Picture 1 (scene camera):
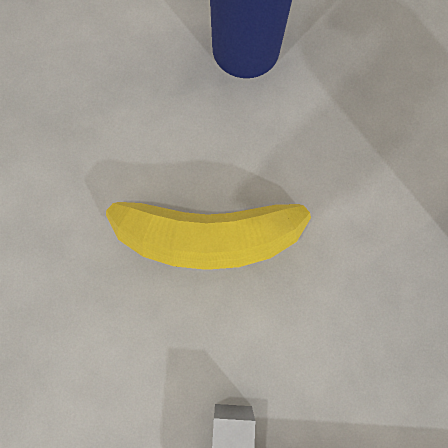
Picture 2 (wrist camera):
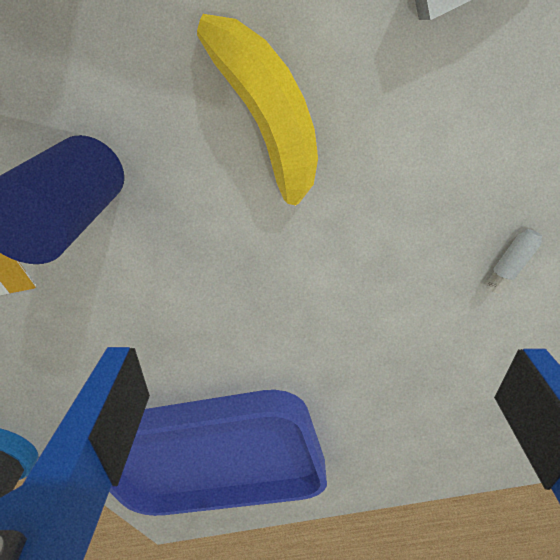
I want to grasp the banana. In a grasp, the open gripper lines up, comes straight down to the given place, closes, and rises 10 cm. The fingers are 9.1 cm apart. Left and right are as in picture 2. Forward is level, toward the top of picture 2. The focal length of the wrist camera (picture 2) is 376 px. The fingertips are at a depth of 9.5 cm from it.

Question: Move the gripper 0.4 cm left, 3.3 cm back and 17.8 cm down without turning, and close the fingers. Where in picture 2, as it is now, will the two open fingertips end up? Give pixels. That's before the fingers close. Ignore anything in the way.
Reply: [226, 204] and [358, 204]

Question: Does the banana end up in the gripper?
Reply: No

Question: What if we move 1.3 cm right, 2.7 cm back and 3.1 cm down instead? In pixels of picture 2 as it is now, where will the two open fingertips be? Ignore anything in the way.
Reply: [221, 357] and [473, 358]

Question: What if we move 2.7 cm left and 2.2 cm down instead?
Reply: [74, 316] and [378, 317]

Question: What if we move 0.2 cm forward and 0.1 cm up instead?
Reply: [140, 368] and [509, 370]

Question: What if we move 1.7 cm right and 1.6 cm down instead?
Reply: [220, 329] and [537, 330]
